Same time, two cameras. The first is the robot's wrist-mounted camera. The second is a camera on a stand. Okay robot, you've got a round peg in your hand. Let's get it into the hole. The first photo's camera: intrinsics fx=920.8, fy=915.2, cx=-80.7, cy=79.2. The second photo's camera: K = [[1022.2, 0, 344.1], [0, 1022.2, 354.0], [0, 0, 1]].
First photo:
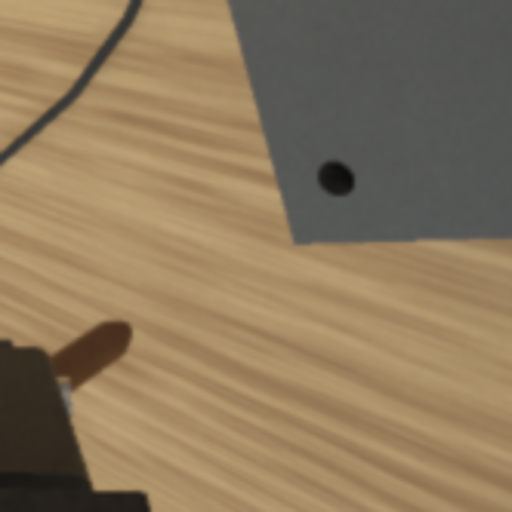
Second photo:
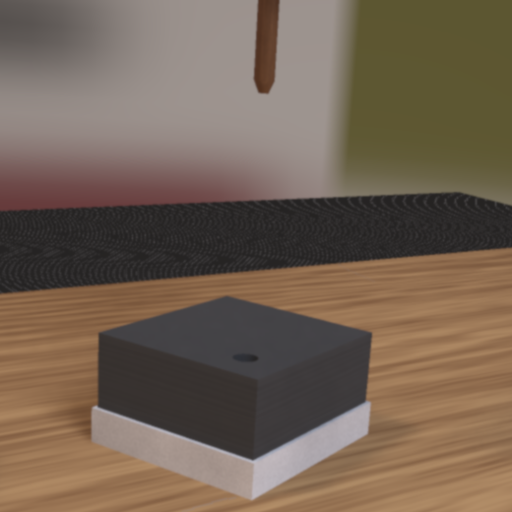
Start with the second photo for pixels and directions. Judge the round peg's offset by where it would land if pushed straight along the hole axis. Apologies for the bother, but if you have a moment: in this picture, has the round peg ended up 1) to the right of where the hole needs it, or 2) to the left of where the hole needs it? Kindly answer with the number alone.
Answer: 1
